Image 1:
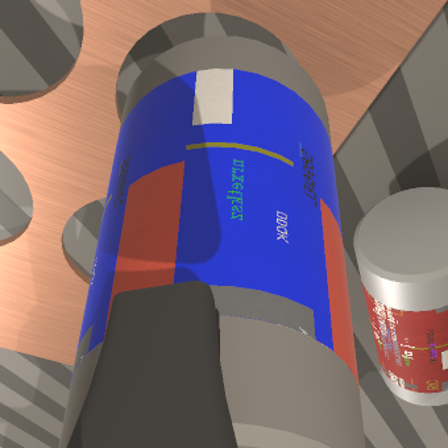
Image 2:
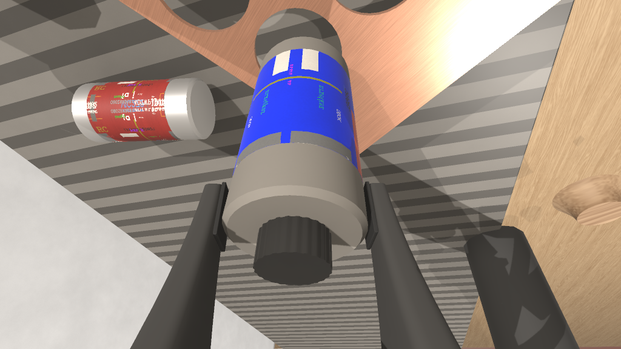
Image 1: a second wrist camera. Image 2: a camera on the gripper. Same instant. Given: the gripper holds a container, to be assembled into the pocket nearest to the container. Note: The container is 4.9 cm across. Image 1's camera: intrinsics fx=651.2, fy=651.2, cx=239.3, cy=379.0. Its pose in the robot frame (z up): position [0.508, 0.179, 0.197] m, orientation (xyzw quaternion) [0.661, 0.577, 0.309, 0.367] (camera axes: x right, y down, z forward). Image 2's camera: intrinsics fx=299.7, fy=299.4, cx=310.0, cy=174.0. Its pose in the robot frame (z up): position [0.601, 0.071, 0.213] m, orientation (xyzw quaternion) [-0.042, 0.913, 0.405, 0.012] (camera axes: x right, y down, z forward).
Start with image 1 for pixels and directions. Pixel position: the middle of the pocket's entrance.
(212, 110)
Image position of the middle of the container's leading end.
(225, 133)
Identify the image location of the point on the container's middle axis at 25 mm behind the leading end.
(223, 202)
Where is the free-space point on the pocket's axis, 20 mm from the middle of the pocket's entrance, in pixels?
(209, 160)
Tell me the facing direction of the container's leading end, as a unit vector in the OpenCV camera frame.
[0.01, -0.82, 0.57]
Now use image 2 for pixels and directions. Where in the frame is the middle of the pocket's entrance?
(298, 55)
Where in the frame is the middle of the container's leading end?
(304, 79)
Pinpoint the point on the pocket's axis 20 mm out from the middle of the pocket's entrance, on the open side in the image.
(294, 73)
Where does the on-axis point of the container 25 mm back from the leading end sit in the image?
(302, 106)
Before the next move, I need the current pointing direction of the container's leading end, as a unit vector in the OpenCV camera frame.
[0.02, -0.75, 0.66]
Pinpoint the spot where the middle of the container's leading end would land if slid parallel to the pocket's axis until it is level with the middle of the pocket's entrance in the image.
(306, 64)
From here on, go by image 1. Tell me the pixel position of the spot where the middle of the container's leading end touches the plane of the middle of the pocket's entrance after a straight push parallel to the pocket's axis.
(227, 89)
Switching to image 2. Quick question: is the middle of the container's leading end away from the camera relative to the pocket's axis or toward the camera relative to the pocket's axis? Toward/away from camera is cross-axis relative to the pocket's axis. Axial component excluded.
Away
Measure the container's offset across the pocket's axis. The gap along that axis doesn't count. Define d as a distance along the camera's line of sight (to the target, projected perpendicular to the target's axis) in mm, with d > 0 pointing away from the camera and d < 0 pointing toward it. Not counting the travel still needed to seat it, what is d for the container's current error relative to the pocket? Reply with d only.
4
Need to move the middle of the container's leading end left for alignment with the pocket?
Yes
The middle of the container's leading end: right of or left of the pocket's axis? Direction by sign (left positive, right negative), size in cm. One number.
-0.6
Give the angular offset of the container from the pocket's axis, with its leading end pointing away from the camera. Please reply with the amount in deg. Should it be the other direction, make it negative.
0
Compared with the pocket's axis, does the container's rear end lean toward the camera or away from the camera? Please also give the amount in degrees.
0°
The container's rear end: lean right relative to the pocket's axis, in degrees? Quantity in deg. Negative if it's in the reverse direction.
2
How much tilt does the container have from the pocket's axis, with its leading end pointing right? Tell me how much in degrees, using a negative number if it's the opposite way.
-2
